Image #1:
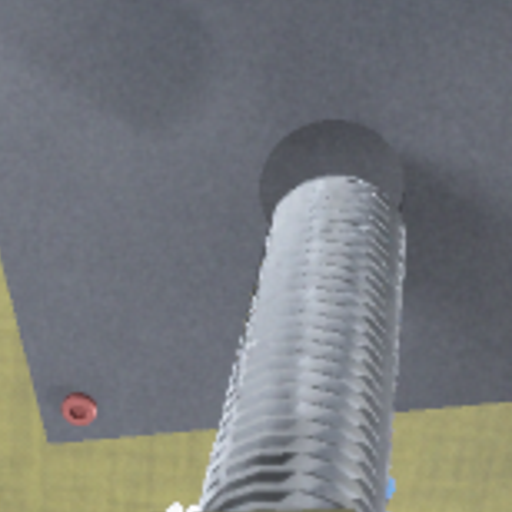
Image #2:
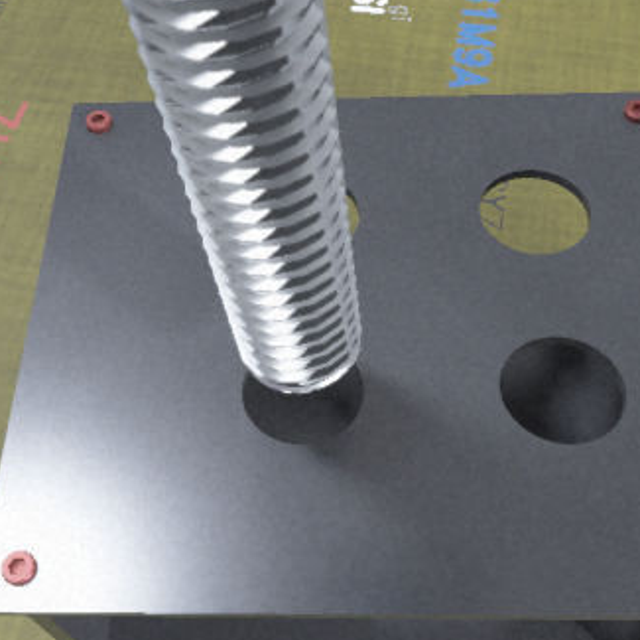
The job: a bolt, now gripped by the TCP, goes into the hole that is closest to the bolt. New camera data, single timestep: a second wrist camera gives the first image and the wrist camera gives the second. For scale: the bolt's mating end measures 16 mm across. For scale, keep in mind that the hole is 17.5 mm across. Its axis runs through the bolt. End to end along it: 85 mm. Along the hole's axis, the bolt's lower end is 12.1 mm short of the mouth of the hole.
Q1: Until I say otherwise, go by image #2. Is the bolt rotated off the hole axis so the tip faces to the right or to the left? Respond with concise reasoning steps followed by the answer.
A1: Tip at (301, 344)
30 mm back along its center line: (263, 172)
If it were straight, that would be at (292, 176)
The difference has a component of 28.3 px to the left
At about 10.1 px/mm, that's 28.3 / 10.1 = 2.8 mm
Its tail end leans asin(2.8 / 30) = 5° that way, so its tip points to the right
Final answer: Right
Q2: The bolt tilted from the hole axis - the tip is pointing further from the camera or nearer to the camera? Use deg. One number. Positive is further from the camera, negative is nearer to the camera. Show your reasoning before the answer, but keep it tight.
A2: If it were straight, the bolt would be seen about 33° from end-on
It's seen about 35° from end-on
Its tail end leans 35 - 33 = 2° further from the camera, so its tip points nearer to the camera
Final answer: -2
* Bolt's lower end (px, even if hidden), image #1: (337, 237)
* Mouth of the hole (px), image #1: (332, 190)
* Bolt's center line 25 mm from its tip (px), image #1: (319, 347)
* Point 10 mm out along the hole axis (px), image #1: (334, 227)
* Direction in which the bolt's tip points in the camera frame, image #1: [0.11, -0.62, 0.78]
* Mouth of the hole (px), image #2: (302, 389)
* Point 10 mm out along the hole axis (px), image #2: (300, 351)
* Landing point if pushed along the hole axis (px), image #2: (304, 391)
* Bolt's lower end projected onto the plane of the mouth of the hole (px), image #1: (334, 192)
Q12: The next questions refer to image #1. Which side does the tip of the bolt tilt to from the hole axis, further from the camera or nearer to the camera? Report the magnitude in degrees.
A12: Further, 1°
